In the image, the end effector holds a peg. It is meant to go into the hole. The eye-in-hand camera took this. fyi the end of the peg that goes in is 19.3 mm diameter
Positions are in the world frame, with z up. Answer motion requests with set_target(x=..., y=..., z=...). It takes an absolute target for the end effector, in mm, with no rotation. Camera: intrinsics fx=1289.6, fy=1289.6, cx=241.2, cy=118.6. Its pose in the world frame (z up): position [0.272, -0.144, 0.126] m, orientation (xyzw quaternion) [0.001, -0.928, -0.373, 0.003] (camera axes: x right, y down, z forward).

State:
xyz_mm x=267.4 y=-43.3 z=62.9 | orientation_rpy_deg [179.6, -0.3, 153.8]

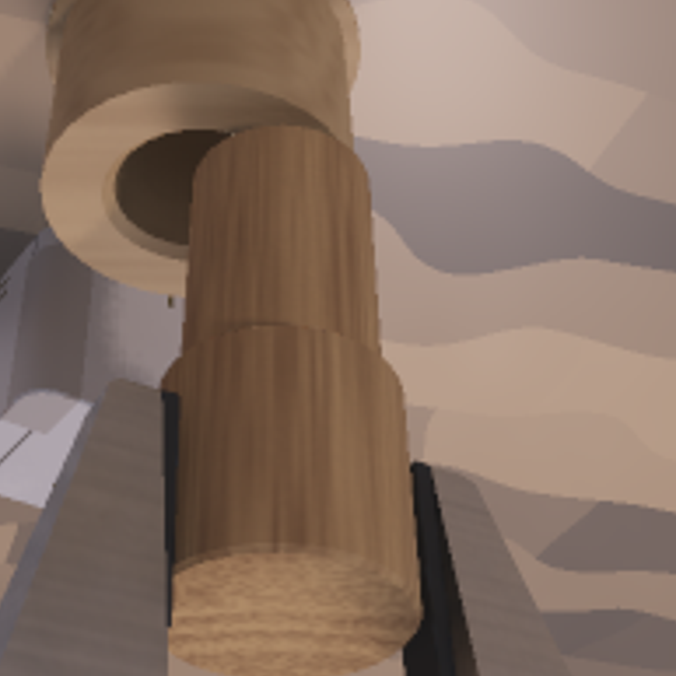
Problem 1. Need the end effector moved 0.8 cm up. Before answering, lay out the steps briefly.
Now at x=267.4 y=-43.3 z=62.9
Move by x=0.0 y=0.0 z=8.0
x: 267.4 + 0.0 = 267.4
y: -43.3 + 0.0 = -43.3
z: 62.9 + 8.0 = 70.9
Answer: set_target(x=267.4, y=-43.3, z=70.9)
